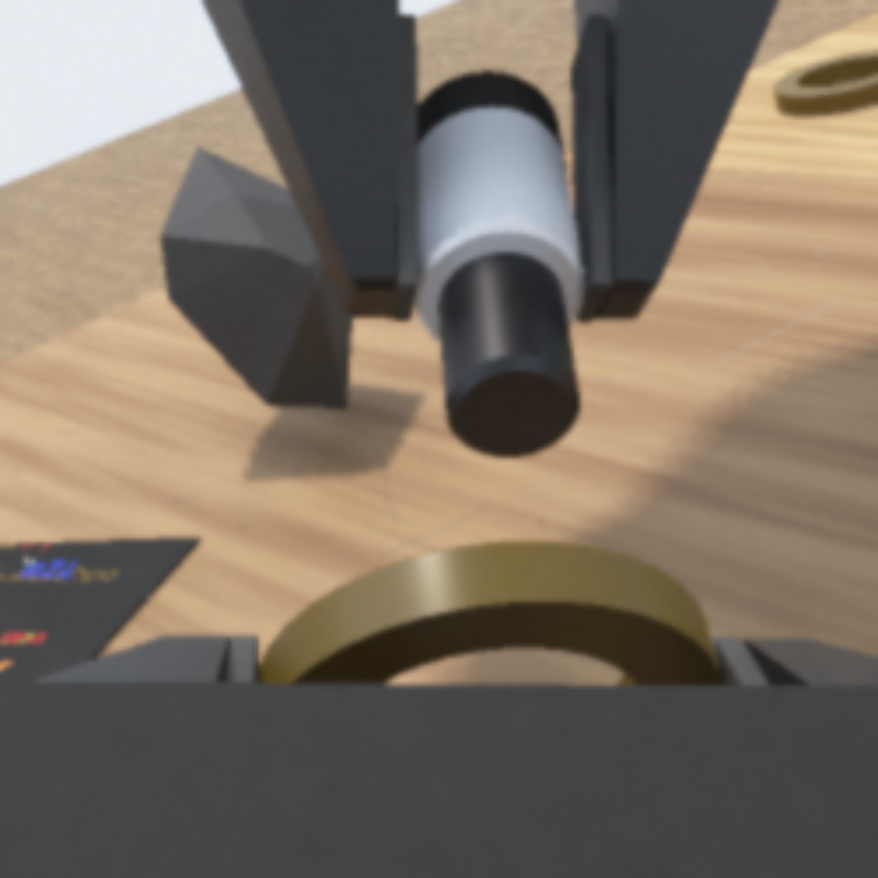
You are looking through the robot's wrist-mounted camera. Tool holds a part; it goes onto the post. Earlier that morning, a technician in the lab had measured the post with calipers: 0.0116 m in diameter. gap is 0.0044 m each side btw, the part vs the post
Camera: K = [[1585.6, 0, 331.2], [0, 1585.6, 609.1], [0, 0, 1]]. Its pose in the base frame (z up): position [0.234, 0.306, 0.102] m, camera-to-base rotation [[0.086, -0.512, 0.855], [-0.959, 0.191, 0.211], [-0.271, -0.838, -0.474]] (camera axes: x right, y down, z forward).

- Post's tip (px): x=513, y=415
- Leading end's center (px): x=480, y=672
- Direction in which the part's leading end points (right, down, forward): [-0.08, -0.83, 0.56]
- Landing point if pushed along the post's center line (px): x=454, y=354
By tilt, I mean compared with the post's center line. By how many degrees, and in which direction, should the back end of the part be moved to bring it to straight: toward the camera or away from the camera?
8.9°, toward the camera
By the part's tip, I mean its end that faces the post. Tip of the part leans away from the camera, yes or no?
No
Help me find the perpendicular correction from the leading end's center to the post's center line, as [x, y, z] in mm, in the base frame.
[2.4, -3.3, -7.5]
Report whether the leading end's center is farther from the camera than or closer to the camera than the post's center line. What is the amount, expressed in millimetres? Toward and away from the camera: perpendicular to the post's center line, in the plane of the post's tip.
Closer, 7.3 mm
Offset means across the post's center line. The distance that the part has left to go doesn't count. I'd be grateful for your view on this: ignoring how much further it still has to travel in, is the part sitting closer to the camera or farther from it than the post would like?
closer
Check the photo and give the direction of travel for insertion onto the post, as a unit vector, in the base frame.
[0.95, 0.00, 0.30]
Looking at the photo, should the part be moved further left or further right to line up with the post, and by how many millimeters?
Further right, 4.4 mm
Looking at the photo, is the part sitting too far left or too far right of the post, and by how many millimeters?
Too far left, 4.4 mm
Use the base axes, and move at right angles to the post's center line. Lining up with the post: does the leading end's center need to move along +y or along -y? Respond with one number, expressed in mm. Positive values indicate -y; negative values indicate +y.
3.3
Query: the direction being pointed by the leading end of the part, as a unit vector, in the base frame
[0.89, 0.04, 0.45]
